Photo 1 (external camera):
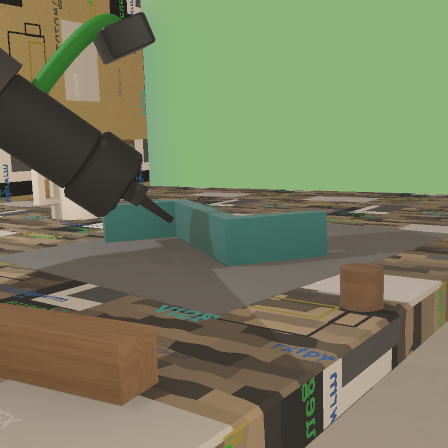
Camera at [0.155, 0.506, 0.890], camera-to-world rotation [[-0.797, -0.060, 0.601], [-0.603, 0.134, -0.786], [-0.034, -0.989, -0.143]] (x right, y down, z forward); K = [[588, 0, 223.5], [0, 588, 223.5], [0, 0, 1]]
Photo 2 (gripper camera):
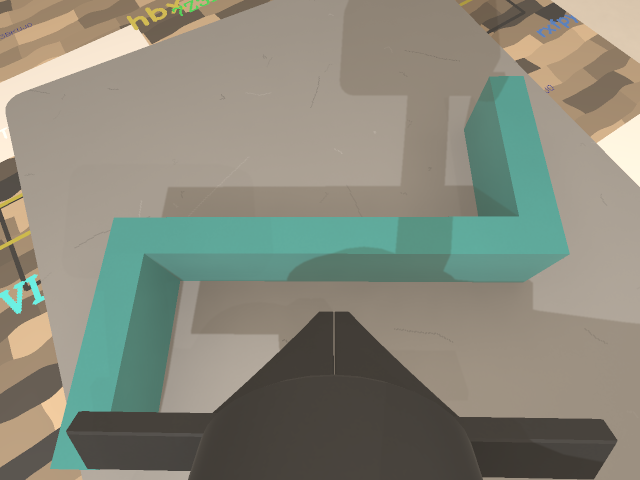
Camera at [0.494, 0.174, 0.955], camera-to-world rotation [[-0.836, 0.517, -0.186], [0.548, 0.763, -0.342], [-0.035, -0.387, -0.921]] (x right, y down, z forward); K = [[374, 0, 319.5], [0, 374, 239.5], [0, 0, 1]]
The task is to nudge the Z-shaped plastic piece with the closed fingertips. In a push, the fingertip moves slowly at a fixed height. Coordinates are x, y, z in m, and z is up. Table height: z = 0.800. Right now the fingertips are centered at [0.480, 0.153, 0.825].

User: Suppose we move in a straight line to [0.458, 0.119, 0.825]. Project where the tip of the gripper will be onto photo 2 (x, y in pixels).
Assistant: [331, 210]

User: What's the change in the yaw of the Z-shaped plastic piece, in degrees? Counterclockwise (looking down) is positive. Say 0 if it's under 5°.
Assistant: 0
